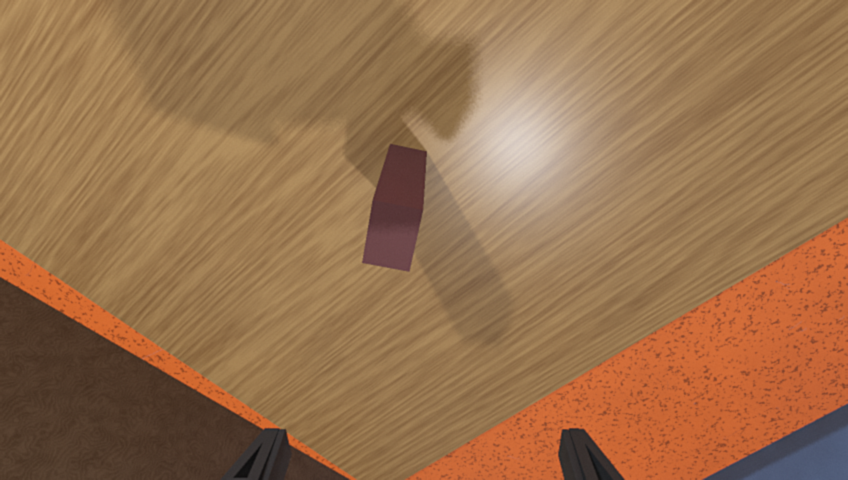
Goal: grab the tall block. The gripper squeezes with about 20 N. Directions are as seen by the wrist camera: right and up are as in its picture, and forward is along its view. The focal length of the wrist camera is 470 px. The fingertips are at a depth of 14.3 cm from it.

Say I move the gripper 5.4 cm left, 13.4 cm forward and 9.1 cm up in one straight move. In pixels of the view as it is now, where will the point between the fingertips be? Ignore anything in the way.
(331, 189)

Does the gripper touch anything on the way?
Yes

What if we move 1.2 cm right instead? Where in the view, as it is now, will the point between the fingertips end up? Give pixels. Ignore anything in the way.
(462, 441)

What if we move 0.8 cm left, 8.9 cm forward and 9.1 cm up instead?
(407, 180)

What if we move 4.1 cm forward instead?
(423, 396)

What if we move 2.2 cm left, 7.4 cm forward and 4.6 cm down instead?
(375, 473)
